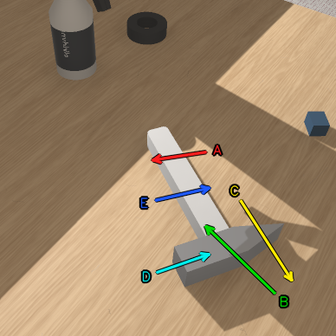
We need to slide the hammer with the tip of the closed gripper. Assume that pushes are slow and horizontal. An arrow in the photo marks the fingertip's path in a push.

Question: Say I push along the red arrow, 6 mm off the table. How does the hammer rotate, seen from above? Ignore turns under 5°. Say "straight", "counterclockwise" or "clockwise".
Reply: counterclockwise
